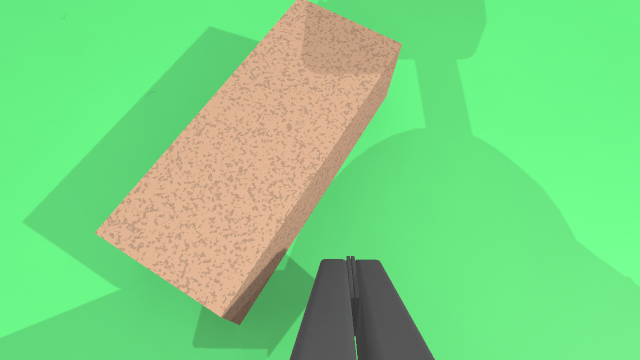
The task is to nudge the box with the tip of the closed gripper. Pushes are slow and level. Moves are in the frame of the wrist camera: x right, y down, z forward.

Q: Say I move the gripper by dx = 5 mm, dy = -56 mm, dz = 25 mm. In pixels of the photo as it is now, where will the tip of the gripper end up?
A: (358, 82)

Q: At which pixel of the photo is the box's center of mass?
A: (271, 150)

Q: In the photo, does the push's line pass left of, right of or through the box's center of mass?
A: Right of it

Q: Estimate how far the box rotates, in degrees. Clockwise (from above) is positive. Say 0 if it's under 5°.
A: -14
